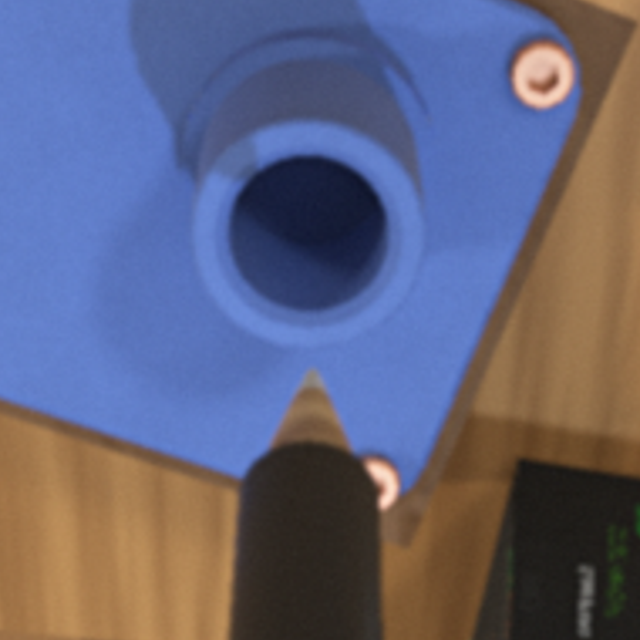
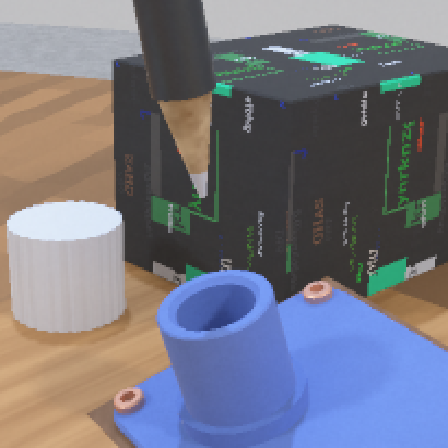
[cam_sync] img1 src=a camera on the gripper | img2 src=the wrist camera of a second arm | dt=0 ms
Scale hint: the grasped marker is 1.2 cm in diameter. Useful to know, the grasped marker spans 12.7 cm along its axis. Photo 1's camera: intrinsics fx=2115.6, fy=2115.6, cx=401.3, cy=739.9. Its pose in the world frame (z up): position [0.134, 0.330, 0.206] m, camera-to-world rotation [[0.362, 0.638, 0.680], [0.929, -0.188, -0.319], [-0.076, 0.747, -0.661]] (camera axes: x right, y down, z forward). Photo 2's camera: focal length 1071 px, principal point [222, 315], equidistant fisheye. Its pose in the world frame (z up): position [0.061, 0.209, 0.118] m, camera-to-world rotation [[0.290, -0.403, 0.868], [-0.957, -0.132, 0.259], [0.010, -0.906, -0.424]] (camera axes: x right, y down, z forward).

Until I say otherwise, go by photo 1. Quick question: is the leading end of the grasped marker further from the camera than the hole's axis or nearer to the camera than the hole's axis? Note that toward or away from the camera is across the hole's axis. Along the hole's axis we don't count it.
Further

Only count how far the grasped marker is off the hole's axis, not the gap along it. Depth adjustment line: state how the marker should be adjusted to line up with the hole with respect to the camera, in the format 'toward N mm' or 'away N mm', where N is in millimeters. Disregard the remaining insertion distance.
toward 5.6 mm

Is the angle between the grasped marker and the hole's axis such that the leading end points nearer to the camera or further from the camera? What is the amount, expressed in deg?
7° nearer

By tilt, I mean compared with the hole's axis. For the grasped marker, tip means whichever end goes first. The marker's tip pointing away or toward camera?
toward

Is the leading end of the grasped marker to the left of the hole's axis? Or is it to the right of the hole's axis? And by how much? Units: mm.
0.6 mm right
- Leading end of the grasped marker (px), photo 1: [312, 374]
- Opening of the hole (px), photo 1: [308, 238]
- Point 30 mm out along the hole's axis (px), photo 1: [306, 357]
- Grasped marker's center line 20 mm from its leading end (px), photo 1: [309, 495]
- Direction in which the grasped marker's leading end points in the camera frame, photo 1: [-0.02, -0.64, 0.77]
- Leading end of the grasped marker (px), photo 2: [202, 196]
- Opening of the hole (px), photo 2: [213, 302]
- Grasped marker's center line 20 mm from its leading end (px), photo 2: [184, 95]
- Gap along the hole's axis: 20.6 mm
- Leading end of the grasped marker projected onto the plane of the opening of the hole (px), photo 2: [229, 286]
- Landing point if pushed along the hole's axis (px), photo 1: [313, 293]

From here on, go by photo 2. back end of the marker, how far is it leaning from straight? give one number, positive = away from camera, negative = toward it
+5°

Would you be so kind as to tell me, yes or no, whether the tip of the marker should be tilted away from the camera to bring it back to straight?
Yes

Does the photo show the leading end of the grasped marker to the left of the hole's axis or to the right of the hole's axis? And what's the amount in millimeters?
3.7 mm right

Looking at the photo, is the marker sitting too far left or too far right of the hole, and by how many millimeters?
Too far right, 3.7 mm
